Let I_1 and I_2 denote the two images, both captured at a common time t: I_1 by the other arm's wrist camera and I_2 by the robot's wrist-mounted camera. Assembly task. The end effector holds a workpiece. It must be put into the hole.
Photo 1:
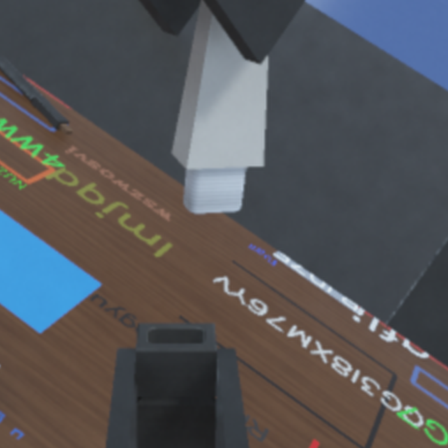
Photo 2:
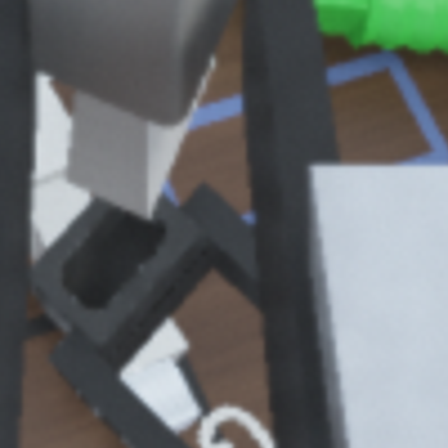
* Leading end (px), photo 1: [211, 206]
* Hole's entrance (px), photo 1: [176, 335]
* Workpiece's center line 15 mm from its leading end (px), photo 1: [222, 116]
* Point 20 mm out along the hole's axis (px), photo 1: [176, 224]
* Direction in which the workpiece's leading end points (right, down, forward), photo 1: [-0.10, 0.94, 0.33]
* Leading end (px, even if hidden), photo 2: [141, 149]
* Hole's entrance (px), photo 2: [112, 252]
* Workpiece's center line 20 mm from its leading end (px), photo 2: [140, 71]
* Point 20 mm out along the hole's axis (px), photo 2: [94, 212]
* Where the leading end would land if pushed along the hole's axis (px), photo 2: [156, 201]
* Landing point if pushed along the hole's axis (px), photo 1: [209, 334]

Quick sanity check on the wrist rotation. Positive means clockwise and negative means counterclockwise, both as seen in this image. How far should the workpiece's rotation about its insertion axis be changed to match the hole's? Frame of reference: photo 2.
19.6°

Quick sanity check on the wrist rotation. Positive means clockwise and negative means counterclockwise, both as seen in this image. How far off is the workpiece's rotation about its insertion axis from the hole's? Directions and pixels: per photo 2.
-19.6°

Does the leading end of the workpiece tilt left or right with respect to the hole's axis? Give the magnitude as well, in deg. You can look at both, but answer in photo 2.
Left, 3.3 deg

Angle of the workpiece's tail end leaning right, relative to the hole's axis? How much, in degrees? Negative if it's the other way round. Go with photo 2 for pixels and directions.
3.3

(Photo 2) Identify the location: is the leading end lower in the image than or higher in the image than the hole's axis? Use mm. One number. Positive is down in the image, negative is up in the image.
-4.1

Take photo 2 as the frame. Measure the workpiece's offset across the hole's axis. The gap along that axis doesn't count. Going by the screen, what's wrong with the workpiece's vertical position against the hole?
It's high

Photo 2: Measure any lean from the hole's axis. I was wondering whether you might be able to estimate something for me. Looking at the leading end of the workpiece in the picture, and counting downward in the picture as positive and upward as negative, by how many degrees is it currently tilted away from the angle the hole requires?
+4.4°

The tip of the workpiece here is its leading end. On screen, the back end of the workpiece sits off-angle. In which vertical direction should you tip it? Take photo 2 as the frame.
Down

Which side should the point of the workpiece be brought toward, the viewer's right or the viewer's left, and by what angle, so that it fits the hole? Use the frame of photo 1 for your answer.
The viewer's right, 5.4°
